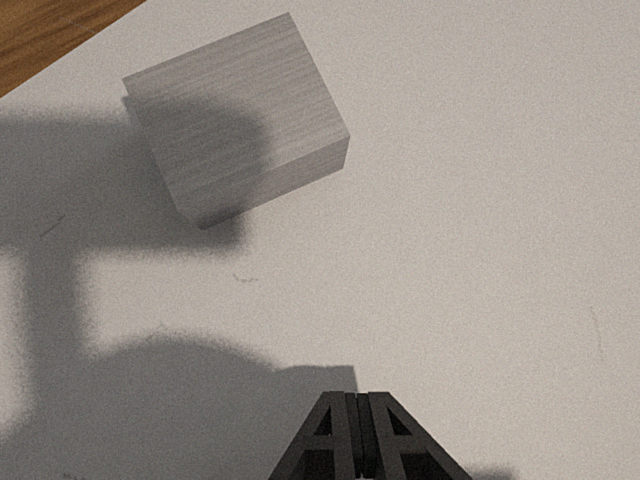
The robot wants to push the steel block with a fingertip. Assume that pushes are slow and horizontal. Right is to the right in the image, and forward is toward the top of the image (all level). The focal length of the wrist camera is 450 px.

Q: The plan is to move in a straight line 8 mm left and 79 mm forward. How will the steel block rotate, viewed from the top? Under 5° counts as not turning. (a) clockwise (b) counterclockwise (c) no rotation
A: b

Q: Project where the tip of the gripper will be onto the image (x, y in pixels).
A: (317, 65)

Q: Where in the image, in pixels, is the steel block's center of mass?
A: (242, 127)

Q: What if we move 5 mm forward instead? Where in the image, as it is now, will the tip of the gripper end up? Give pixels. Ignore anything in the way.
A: (354, 379)

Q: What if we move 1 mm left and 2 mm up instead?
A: (350, 405)

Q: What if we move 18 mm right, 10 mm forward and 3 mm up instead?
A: (439, 357)
